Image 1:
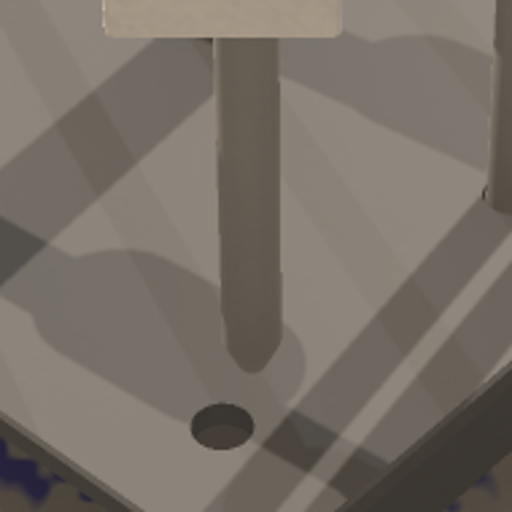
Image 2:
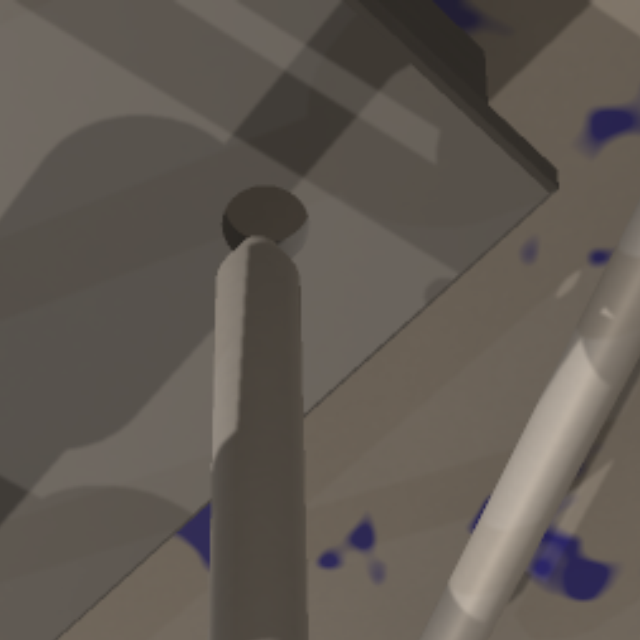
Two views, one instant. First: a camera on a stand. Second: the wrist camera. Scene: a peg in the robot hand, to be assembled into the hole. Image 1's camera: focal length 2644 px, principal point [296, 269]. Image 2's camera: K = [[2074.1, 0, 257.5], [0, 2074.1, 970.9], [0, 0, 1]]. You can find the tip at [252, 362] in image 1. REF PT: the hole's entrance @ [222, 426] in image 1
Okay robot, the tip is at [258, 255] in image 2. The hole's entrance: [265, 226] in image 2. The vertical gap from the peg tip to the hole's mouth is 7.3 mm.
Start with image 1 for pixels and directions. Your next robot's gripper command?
Tilt the peg's back end 2° farther from the camera, pivoting on its tip. Move the peg 2.6 mm left. Then slide it straight in.
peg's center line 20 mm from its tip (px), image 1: [248, 179]
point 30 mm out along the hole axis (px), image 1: [210, 146]
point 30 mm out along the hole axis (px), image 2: [245, 554]
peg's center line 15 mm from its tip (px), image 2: [258, 415]
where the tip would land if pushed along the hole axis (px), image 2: [262, 185]
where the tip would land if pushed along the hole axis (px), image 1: [254, 424]
